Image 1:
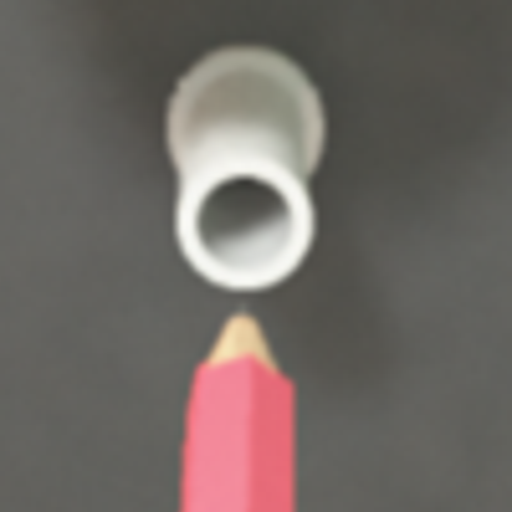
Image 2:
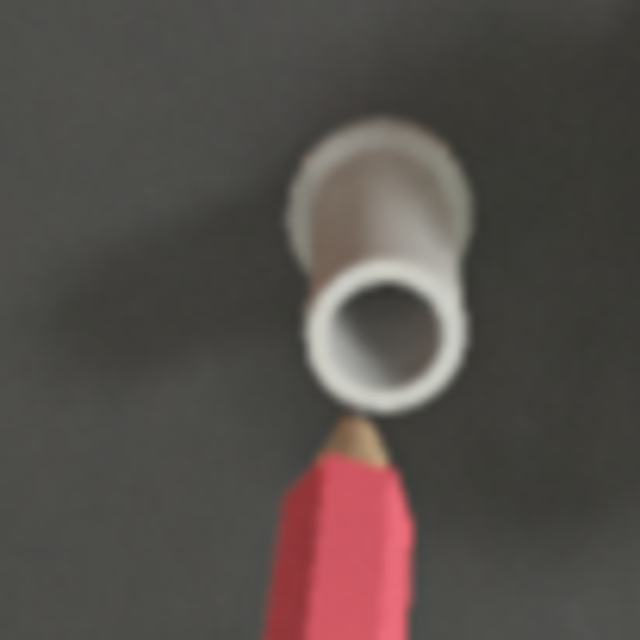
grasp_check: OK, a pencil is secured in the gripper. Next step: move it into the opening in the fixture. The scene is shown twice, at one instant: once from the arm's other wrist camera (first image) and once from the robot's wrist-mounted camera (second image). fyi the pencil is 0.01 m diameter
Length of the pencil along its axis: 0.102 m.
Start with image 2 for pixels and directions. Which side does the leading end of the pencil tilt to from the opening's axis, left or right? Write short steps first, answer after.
Leading end at [357, 412]
30 mm back along its center line: [339, 591]
If it were straight, that would be at [362, 596]
The difference has a component of 22.1 px left
At about 13.47 px/mm, that's 22.1 / 13.47 = 1.6 mm
Its tail end leans asin(1.6 / 30) = 3° that way, so its leading end points right
So: Right
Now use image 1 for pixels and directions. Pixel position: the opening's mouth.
[244, 223]
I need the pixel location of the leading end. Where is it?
[243, 310]
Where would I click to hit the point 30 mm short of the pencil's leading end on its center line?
[238, 474]
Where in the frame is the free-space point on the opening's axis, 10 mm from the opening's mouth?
[244, 262]
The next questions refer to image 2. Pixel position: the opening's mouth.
[385, 336]
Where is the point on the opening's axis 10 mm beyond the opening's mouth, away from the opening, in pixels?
[388, 386]
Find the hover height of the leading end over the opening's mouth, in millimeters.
15.0 mm
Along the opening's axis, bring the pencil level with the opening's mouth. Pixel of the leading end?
[355, 335]
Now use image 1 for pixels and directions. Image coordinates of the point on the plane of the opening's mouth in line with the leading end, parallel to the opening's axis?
[244, 249]
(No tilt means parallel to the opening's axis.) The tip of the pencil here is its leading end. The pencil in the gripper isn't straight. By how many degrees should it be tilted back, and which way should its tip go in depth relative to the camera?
3°, tip away from the camera
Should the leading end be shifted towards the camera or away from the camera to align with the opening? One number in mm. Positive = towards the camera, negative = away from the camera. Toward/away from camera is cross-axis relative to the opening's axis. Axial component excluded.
2.8
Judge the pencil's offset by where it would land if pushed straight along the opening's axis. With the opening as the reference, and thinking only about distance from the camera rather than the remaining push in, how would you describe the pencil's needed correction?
Closer to the camera
